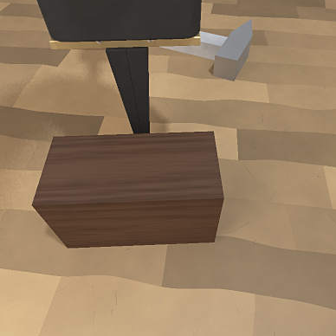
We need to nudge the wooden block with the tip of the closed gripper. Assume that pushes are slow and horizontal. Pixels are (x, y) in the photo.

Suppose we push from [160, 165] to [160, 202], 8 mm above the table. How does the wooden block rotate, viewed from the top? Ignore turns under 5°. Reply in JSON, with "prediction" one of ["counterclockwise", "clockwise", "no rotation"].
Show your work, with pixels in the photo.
In the photo, it goes mostly down.
The center of mass is at [137, 192]. Projected to the push's height, it's at [141, 208].
The push's line passes right of the center of mass.
Pushing down, right of the center of mass, turns it clockwise.
Answer: {"prediction": "clockwise"}
